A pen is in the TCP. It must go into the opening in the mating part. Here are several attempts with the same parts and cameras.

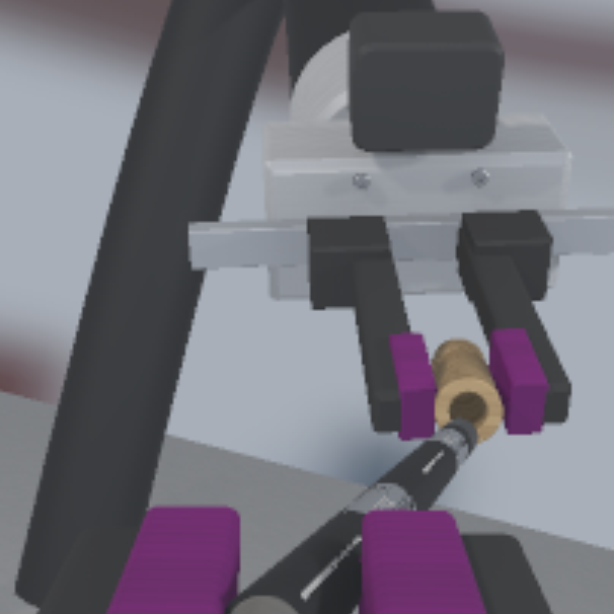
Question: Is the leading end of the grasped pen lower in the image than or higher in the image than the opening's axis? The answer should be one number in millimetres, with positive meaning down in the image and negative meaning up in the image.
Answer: +2
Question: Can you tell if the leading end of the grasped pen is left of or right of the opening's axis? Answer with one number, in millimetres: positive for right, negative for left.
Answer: -2
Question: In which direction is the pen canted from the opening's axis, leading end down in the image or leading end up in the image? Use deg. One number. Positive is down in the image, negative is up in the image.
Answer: +8

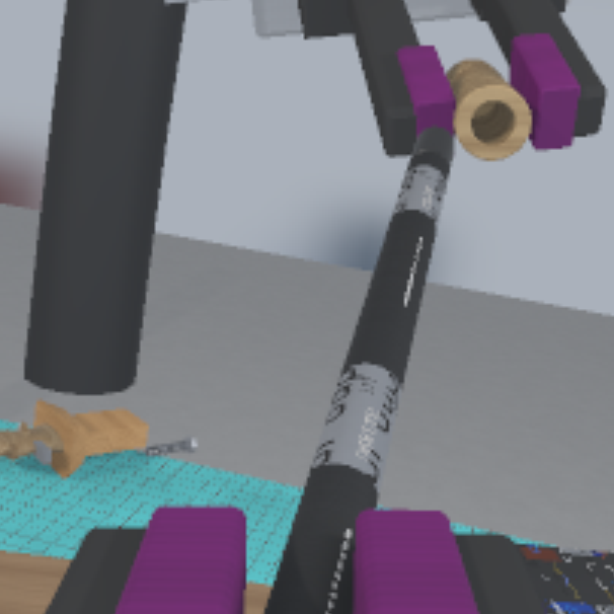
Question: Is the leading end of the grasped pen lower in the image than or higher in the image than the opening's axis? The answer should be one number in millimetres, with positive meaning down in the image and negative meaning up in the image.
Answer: +3
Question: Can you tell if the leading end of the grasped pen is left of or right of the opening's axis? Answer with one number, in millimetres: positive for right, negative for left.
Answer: -11
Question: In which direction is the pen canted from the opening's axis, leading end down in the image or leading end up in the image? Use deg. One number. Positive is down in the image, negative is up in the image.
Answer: -11
